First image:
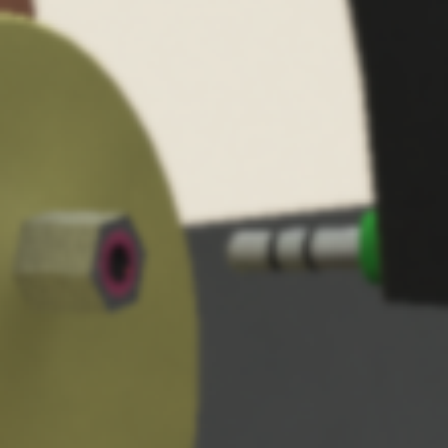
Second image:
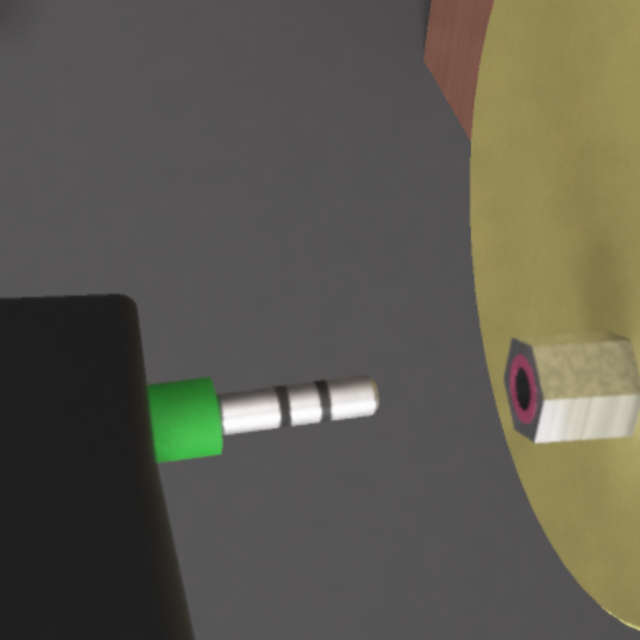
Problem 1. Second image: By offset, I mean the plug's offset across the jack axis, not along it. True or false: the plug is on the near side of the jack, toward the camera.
True

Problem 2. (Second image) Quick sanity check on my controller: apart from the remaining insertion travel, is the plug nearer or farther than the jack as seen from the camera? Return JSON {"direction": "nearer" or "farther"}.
{"direction": "nearer"}

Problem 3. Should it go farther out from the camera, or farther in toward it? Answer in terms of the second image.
Farther out from the camera, 2.9 mm.

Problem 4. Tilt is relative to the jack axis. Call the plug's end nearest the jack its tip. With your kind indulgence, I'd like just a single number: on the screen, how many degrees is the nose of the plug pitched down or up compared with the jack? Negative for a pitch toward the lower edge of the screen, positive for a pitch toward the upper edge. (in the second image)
+4°

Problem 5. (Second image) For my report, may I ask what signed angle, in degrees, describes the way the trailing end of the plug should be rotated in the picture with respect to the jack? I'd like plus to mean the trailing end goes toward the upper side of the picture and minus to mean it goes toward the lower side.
+4°
